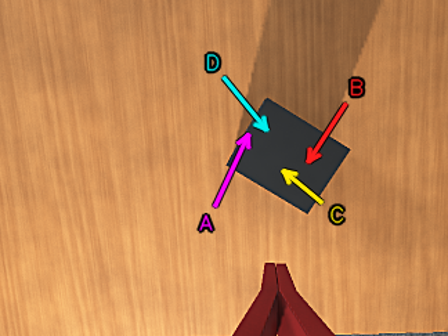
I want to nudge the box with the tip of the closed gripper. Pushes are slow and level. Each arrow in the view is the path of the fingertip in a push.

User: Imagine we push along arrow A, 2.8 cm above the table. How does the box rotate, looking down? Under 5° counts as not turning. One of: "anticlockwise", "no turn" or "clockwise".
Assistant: clockwise
